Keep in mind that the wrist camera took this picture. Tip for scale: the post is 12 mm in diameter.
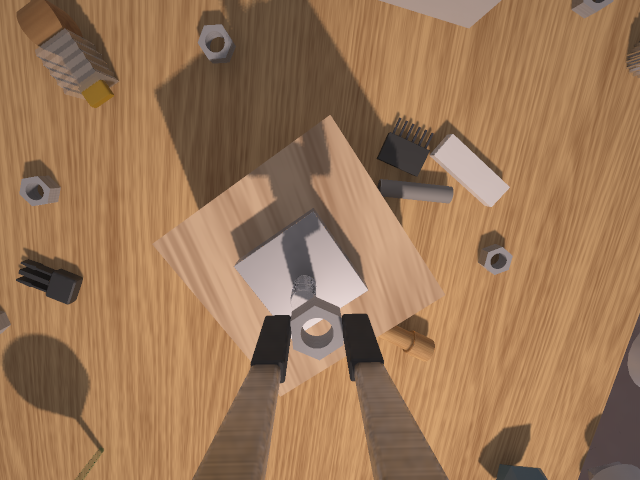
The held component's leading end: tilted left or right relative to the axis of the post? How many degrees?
0.3 deg left
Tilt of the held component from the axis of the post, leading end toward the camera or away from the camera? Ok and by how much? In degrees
2.8 deg away
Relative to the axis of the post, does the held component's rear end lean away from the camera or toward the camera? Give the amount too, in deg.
2.8 deg toward
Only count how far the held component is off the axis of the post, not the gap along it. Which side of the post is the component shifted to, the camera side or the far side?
The far side, 3.2 mm.
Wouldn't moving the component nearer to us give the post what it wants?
Yes
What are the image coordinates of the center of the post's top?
(303, 302)
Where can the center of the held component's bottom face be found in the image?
(316, 321)
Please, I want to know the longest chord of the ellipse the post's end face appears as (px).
26
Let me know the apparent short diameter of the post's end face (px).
24
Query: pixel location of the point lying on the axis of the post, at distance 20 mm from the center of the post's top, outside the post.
(301, 324)
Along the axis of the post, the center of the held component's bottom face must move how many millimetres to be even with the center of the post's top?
11.7 mm
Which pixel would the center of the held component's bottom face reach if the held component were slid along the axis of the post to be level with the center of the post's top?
(316, 309)
